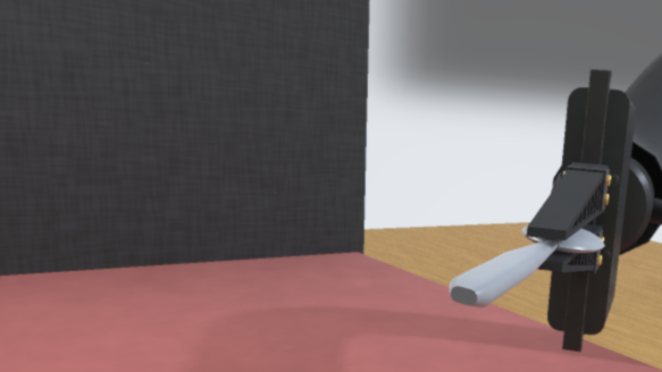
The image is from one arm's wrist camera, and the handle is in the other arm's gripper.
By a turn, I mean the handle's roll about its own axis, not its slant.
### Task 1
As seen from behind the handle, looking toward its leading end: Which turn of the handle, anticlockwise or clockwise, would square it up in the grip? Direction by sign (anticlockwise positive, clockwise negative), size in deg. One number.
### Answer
-7.4

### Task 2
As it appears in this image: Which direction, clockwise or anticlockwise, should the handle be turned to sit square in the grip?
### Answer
Anticlockwise

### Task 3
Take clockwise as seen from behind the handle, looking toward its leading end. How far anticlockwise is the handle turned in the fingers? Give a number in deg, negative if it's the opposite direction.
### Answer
+7.4

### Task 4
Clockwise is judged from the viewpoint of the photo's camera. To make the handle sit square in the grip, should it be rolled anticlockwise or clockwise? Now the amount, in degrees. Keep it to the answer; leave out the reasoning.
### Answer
Anticlockwise, 7.4 degrees
